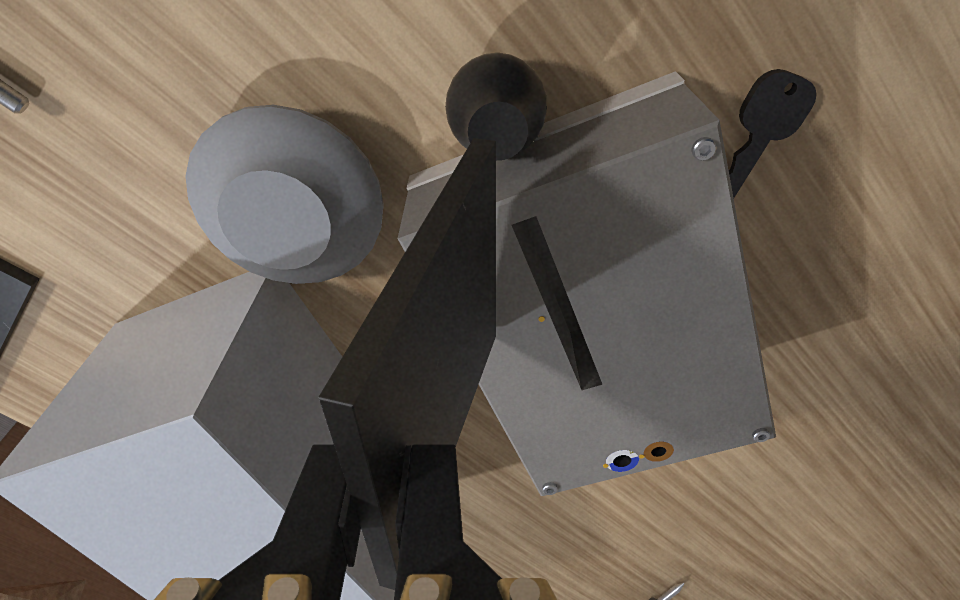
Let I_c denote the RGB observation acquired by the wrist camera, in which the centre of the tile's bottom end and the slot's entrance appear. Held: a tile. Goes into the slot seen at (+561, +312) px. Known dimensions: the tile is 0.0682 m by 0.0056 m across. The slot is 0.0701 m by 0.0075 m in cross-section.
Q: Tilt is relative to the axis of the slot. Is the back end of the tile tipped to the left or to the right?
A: left
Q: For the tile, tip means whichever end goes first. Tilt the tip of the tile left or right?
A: Left
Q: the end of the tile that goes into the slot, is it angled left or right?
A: right
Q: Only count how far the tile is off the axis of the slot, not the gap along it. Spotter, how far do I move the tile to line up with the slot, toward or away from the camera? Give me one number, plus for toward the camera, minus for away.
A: -29.7 mm
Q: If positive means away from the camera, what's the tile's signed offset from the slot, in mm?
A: -29.7 mm
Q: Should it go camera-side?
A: No.
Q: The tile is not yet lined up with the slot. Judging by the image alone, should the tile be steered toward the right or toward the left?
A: Toward the right
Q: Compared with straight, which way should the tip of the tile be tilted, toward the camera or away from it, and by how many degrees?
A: Away from the camera, 6°
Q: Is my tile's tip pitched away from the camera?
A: No.
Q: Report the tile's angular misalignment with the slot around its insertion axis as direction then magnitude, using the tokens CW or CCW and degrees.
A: CW 22
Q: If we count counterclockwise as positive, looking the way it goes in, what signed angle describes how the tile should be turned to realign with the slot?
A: 22°
